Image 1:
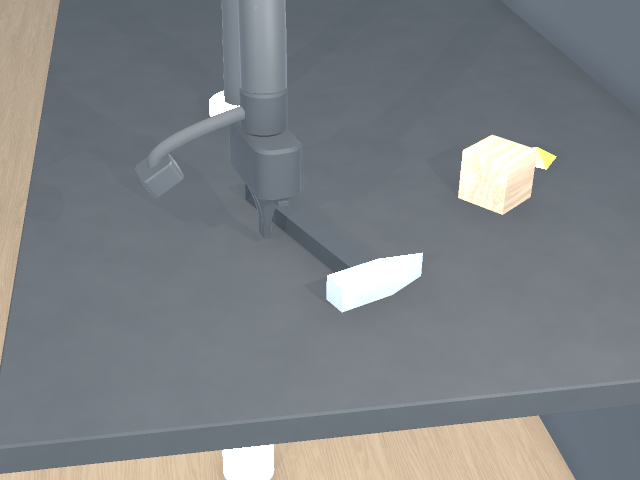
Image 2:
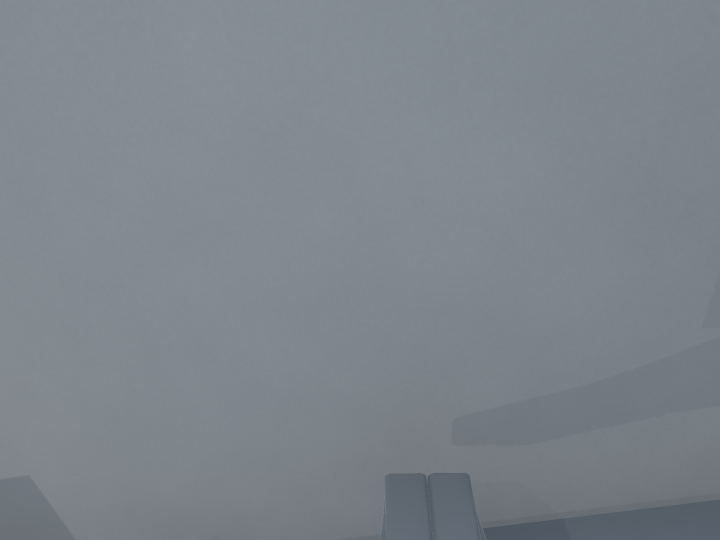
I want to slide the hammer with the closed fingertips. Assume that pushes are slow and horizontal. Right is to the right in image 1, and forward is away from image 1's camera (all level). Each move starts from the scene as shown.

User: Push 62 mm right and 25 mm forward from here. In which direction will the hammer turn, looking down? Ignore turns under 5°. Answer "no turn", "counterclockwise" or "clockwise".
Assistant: clockwise

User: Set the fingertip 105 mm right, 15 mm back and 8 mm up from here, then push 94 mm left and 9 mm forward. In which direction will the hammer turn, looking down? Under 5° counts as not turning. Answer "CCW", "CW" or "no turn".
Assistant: CCW

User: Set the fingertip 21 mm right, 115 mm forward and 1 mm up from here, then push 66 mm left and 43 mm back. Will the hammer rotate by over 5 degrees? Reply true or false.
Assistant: true
